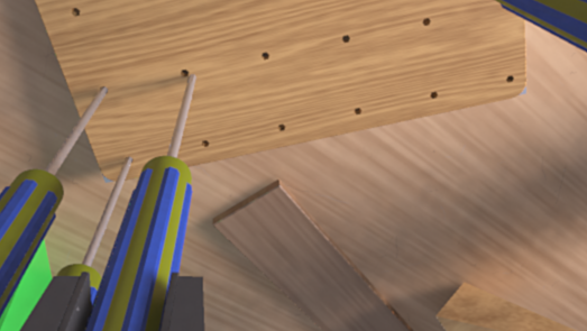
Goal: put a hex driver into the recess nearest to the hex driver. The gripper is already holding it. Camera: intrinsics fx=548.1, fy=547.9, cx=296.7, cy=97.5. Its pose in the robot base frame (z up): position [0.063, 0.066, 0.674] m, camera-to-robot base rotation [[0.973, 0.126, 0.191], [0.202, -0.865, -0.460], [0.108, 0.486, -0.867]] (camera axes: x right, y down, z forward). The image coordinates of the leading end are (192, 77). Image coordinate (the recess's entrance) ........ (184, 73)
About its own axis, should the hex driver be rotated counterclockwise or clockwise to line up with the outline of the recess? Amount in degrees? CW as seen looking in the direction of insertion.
Can't tell exactly from this view: probably between 12.0° clockwise and 27.0° counterclockwise. A closer look or another angle would help.
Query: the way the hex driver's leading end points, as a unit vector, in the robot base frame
[0.05, -0.11, -0.99]
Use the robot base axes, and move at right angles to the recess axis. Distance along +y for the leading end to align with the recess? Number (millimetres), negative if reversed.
+1
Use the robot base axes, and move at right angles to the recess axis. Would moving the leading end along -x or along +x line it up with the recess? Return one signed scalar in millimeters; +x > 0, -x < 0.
-3
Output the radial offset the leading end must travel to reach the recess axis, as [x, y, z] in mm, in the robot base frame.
[-3.5, 0.8, -0.2]
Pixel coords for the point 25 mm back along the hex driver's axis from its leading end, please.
(186, 100)
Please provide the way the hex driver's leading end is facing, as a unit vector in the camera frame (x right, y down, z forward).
[-0.09, -0.38, 0.92]
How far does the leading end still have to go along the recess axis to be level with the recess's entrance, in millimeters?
1 mm
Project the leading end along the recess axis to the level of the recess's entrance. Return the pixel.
(192, 76)
